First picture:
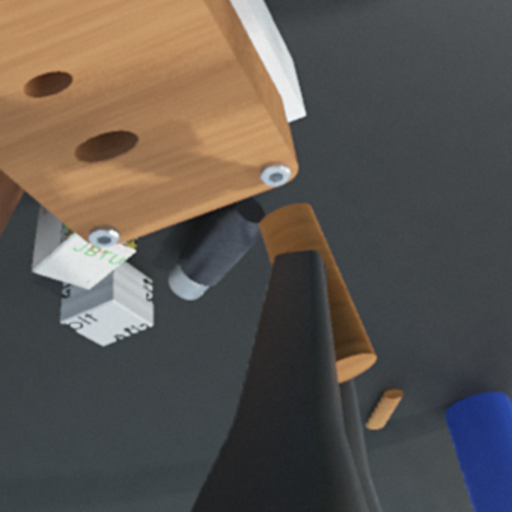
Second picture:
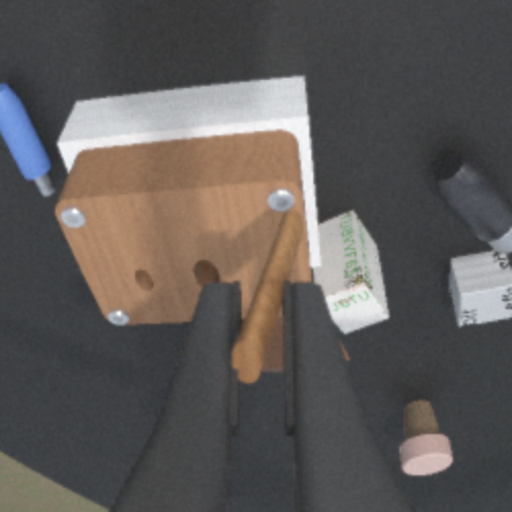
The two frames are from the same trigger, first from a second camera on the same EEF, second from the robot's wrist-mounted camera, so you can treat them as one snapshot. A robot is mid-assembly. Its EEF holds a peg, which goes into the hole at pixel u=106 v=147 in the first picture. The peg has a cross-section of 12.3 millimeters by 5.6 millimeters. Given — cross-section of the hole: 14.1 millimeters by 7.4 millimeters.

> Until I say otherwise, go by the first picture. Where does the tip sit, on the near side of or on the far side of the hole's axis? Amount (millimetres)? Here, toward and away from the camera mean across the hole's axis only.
14.0 mm to the far side
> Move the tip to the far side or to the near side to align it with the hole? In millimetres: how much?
14.0 mm to the near side
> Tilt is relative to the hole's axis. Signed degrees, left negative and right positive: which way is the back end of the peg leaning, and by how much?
+4.0°
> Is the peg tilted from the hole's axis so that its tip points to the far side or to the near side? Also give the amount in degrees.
14.7° to the far side
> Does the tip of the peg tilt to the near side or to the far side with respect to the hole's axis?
far side
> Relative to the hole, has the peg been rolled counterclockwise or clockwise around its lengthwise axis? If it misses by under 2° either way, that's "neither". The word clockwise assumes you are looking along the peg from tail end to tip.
clockwise
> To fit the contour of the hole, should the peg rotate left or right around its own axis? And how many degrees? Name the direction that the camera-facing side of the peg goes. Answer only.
6.4° left
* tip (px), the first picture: (285, 216)
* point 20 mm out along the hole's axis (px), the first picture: (102, 222)
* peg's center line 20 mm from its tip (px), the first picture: (307, 275)
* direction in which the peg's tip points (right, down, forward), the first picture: [-0.28, -0.53, 0.80]
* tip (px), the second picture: (291, 228)
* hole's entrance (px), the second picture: (206, 276)
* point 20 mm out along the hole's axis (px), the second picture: (201, 330)
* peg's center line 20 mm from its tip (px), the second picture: (274, 281)
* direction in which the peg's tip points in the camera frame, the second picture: [0.20, -0.51, 0.84]
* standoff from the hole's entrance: 11.9 mm
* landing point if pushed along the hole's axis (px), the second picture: (290, 196)
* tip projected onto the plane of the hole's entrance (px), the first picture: (277, 177)
